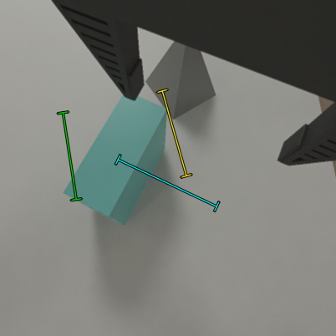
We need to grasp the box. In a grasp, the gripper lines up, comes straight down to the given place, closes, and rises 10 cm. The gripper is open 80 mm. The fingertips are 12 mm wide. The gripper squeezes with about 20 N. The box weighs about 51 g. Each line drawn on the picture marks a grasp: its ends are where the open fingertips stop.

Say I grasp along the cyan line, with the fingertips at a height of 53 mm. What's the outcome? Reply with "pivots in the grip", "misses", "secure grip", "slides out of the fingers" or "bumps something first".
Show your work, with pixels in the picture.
Open fingertips: (118, 159) and (216, 206)
Way in: a finger hits the box at (108, 156).
Answer: bumps something first
